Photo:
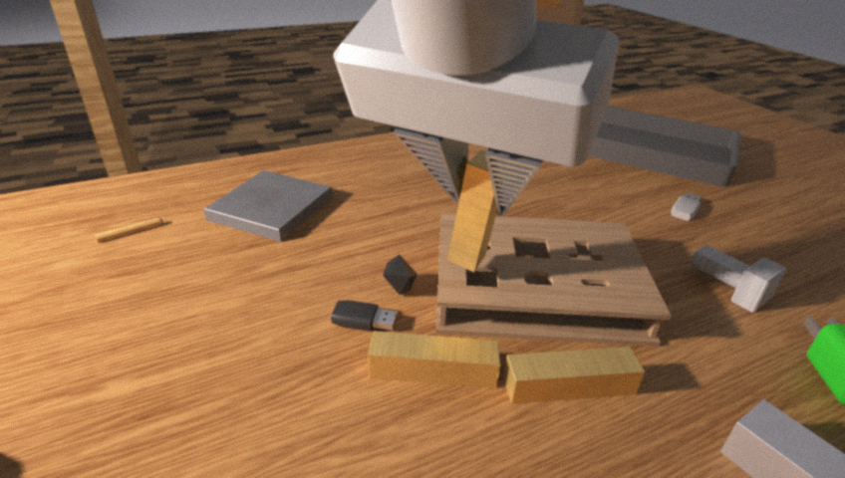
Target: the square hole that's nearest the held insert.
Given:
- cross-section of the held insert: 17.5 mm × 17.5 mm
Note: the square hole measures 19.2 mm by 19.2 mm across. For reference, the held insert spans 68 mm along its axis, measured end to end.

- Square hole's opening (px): [482, 276]
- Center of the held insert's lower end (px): [466, 258]
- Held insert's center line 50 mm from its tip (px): [482, 189]
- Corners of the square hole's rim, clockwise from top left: [465, 266], [496, 267], [499, 287], [466, 285]
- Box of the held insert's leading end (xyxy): [447, 245, 484, 271]
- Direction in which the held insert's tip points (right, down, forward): [-0.12, 0.76, 0.64]
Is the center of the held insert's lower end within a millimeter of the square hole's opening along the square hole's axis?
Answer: No
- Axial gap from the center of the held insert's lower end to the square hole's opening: 10.2 mm
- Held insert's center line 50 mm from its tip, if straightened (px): [473, 184]
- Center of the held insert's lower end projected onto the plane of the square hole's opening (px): [465, 272]
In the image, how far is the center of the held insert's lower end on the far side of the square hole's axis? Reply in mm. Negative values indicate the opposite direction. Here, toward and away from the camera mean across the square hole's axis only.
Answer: 2.5
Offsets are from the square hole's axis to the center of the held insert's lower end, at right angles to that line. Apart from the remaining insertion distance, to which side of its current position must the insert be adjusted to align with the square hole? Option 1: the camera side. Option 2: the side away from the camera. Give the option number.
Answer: 1
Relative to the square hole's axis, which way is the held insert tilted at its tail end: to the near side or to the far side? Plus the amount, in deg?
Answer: Near side, 5°
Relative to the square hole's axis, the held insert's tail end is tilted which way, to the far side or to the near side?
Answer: Near side
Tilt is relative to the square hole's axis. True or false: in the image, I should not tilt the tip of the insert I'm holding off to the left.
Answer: True
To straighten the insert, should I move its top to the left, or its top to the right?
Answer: Top to the left
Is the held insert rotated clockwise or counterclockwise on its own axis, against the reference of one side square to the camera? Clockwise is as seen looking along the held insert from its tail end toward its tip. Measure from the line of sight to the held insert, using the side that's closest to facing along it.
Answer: Clockwise
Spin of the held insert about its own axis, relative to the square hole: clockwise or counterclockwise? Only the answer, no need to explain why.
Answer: Clockwise
